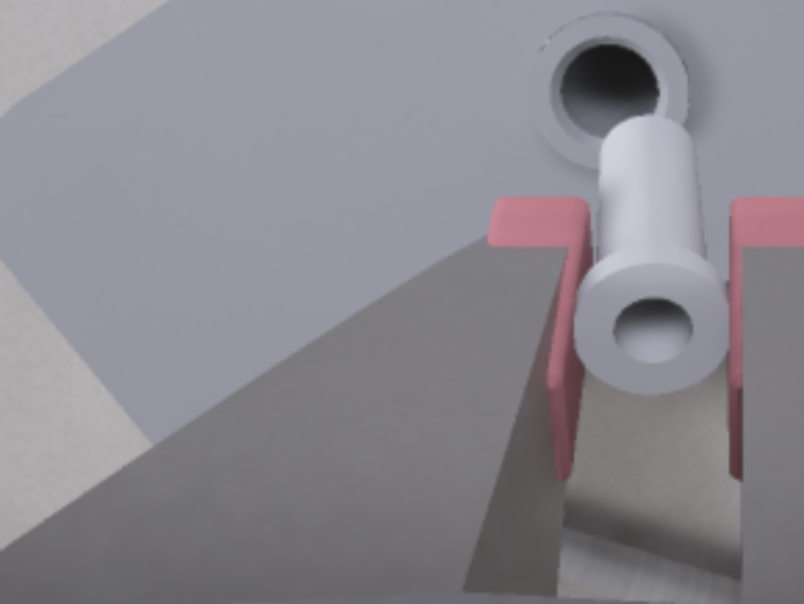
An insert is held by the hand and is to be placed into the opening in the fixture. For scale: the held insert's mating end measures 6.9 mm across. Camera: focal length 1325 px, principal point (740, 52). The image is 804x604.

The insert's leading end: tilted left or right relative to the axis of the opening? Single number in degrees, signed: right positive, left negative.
-8
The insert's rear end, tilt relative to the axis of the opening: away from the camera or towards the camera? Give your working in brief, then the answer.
If it were straight, the insert would be seen about 18° from end-on
It's seen about 29° from end-on
Its rear end leans 29 - 18 = 11° away from the camera, so its leading end points towards the camera
So: away
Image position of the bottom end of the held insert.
(648, 157)
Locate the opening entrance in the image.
(609, 94)
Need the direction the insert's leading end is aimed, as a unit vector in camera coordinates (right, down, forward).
[-0.08, -0.42, 0.90]
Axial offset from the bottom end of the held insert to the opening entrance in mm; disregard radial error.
11.6 mm
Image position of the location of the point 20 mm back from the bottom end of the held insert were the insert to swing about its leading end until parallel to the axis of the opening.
(624, 263)
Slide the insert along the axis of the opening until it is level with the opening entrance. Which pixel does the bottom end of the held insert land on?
(658, 114)
